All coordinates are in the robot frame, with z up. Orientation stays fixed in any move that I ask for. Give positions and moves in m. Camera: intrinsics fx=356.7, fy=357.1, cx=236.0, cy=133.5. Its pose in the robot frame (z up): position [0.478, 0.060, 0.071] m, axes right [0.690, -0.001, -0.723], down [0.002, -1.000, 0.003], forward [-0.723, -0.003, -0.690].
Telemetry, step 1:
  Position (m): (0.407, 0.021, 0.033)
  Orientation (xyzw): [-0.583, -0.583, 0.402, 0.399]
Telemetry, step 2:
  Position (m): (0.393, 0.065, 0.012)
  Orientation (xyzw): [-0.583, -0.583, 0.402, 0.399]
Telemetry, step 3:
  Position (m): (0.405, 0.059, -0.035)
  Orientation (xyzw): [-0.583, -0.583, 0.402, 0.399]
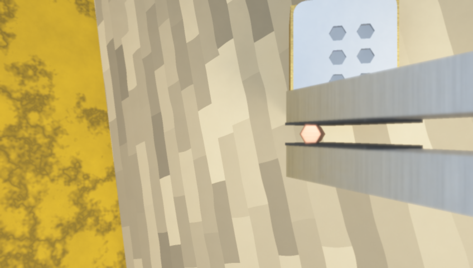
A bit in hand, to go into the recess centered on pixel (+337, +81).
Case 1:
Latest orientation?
[-0.583, -0.583, 0.402, 0.399]
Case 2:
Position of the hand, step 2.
(0.393, 0.065, 0.012)
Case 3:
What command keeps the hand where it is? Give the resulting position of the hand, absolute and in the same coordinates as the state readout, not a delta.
(0.405, 0.059, -0.035)
